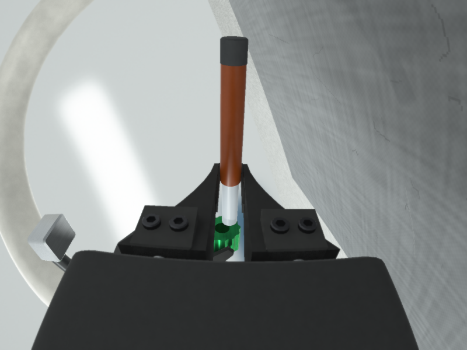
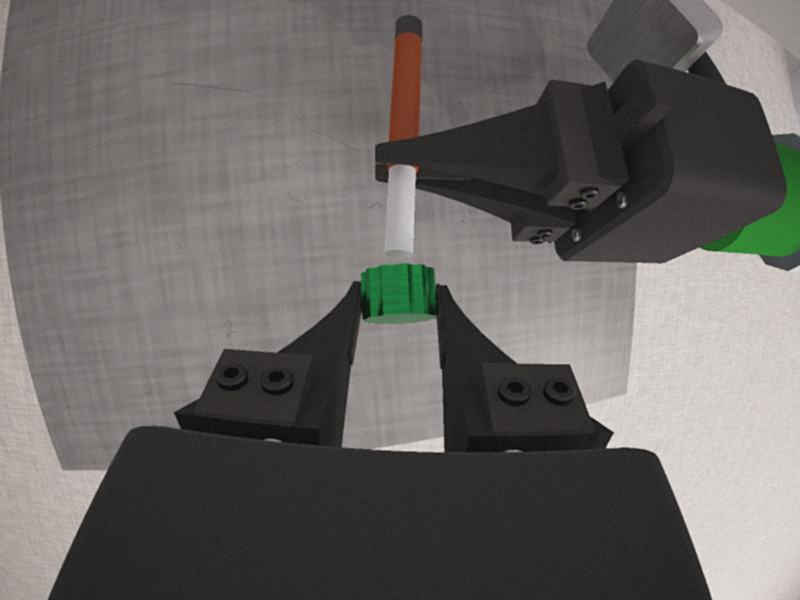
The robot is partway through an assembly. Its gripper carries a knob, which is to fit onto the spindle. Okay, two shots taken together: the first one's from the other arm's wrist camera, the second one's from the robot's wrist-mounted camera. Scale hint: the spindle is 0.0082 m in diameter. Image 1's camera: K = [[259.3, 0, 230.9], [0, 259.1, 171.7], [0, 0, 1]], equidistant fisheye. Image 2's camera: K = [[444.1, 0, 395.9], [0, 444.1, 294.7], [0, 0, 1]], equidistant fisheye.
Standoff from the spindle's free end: 6.6 mm
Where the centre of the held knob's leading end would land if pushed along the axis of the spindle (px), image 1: (222, 219)
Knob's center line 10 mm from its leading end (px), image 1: (222, 240)
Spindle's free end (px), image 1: (229, 220)
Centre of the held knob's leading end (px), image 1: (222, 227)
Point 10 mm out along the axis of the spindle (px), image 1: (229, 232)
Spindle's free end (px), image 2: (398, 253)
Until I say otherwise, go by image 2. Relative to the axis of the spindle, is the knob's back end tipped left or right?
Right
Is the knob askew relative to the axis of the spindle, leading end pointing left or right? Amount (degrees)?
Left, 5 degrees
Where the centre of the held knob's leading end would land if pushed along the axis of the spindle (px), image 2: (399, 250)
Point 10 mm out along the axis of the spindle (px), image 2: (397, 287)
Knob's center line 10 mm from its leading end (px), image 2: (399, 307)
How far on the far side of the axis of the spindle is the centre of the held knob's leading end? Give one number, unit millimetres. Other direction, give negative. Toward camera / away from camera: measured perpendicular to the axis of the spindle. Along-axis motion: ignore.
-4.0
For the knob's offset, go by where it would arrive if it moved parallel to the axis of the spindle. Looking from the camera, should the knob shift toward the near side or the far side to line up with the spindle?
Far side
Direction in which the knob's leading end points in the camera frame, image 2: [-0.05, -0.98, 0.18]
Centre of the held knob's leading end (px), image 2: (398, 272)
